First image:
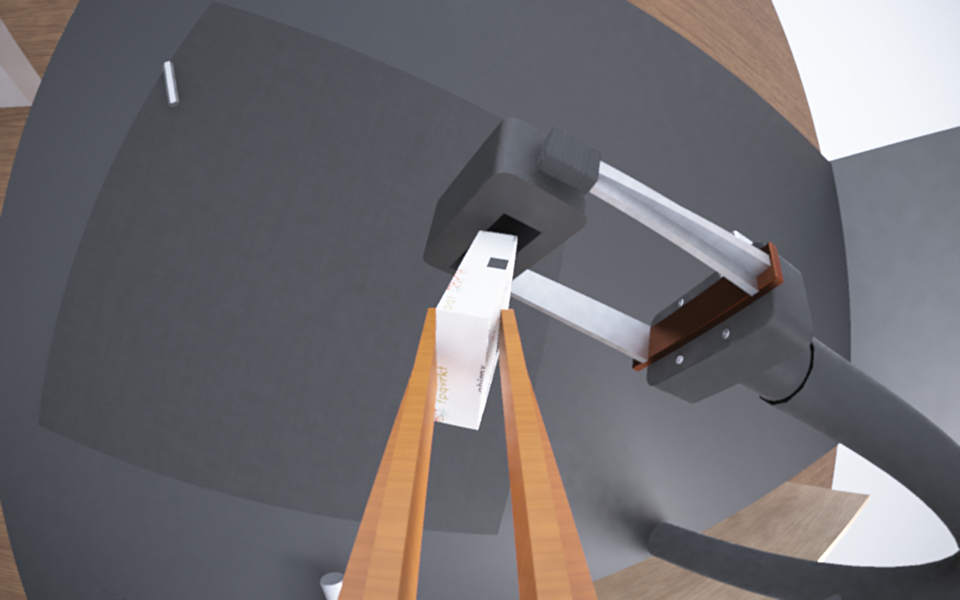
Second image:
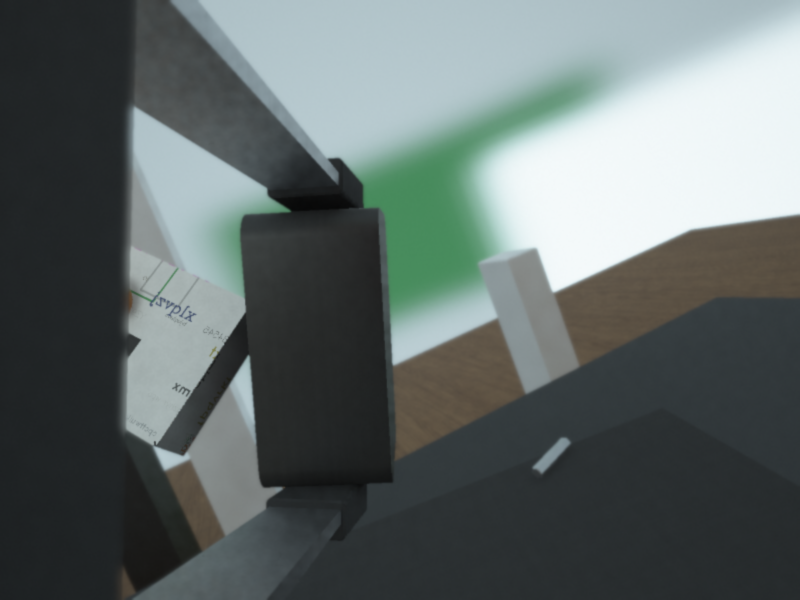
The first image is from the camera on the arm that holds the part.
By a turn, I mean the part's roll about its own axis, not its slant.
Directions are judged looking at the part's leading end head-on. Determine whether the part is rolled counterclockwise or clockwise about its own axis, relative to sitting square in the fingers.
counterclockwise
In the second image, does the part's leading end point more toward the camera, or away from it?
toward
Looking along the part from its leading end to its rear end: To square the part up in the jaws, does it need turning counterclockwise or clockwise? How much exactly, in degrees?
clockwise, 3°
